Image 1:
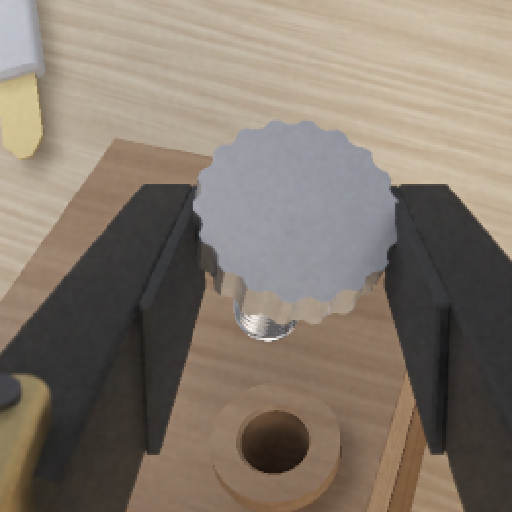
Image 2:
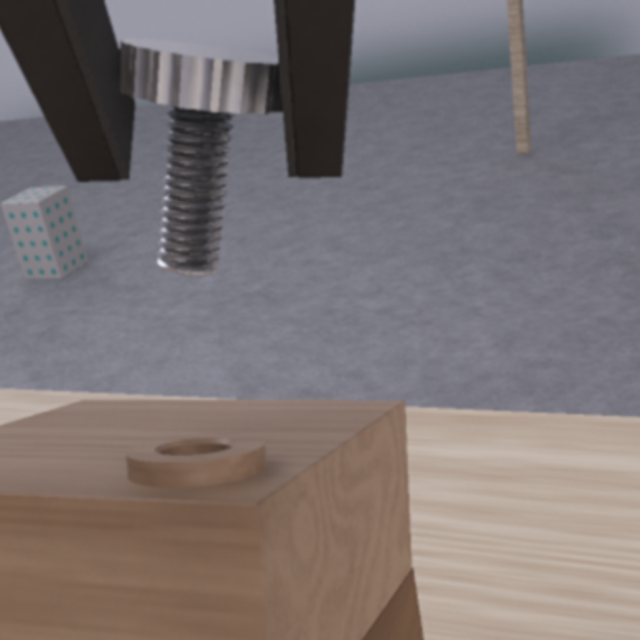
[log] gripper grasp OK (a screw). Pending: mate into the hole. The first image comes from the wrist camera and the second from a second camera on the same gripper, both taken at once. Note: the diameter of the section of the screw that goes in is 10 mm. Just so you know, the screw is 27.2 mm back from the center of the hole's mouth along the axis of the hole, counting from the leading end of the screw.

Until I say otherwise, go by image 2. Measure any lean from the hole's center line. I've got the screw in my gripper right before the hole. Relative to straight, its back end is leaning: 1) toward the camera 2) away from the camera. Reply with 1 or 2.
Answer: 1
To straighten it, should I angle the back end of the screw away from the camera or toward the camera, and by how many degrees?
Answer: Away from the camera, 16 degrees
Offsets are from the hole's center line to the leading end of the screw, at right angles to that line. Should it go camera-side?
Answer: Yes.
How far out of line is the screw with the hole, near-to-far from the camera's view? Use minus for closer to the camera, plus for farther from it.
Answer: +5.5 mm
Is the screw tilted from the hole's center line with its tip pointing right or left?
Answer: Left
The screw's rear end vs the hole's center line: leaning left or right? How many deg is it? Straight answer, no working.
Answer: Right, 8°
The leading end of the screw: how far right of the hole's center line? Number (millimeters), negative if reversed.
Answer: +1.1
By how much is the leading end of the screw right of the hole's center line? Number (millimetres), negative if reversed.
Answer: +1.1
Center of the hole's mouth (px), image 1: (275, 439)
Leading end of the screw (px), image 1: (266, 310)
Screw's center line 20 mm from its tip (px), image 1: (285, 250)
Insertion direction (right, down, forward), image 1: [0.04, 0.71, 0.70]
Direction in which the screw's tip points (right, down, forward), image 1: [-0.15, 0.51, 0.85]
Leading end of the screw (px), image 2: (189, 266)
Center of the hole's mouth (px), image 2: (195, 446)
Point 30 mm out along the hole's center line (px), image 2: (180, 248)
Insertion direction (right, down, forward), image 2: [0.06, 0.99, 0.15]
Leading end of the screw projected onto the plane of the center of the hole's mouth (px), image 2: (202, 438)
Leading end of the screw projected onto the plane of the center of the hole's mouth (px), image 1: (276, 408)
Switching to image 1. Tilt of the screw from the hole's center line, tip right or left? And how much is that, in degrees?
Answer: Left, 9°
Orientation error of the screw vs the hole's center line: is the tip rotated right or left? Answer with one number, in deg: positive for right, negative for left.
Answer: -9
